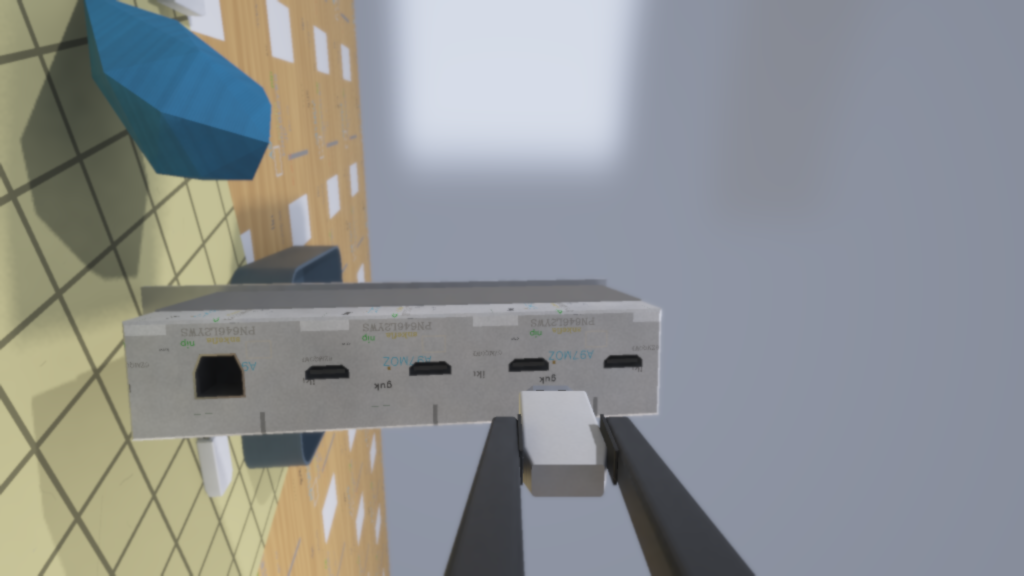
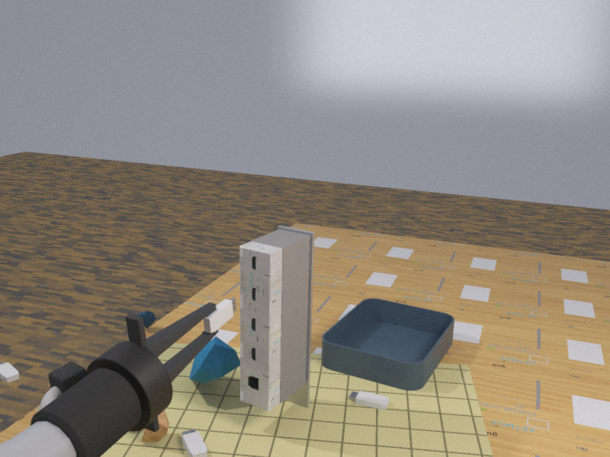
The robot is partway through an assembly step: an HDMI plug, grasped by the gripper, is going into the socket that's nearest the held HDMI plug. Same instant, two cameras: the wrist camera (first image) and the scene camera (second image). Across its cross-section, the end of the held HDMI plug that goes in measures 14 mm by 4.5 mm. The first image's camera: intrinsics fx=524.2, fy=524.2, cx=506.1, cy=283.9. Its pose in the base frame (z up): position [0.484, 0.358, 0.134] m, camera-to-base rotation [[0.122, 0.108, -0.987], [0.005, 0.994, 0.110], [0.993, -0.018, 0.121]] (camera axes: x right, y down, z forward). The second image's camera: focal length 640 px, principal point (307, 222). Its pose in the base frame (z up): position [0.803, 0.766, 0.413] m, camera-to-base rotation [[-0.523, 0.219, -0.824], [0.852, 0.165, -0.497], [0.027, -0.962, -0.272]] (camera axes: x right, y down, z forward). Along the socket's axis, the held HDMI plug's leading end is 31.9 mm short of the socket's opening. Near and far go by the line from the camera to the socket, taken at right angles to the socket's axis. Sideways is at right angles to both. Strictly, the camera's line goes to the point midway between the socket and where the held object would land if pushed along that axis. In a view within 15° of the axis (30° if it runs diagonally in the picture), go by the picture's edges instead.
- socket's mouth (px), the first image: (528, 364)
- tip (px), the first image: (549, 392)
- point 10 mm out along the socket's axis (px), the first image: (533, 372)
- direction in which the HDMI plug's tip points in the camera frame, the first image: [0.00, -0.19, 0.98]
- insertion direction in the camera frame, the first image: [-0.12, -0.11, 0.99]
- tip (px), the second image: (234, 303)
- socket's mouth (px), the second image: (253, 294)
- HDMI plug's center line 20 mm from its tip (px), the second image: (222, 312)
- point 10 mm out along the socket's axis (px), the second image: (247, 297)
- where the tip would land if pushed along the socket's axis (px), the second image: (253, 293)
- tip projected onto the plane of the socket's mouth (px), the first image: (531, 363)
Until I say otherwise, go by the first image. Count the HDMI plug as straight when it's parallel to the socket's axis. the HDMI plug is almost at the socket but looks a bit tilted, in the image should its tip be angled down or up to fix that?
its tip should be angled down.
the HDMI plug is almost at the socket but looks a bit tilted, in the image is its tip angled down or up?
its tip is angled up.
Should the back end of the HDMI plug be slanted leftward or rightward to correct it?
It should be slanted rightward.
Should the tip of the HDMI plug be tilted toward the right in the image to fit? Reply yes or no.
no
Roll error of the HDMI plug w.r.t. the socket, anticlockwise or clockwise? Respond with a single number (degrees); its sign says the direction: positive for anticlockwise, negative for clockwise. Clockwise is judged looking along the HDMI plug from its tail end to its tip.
0
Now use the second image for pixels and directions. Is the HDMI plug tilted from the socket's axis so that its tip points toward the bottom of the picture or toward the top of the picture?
up
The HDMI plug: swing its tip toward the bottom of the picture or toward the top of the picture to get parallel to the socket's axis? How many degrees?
8 deg down
